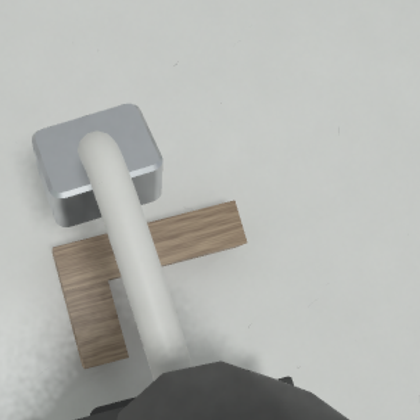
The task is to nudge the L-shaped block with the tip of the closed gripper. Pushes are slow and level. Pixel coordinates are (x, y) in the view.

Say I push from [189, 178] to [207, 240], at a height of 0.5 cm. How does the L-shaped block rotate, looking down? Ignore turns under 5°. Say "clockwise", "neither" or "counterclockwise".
clockwise
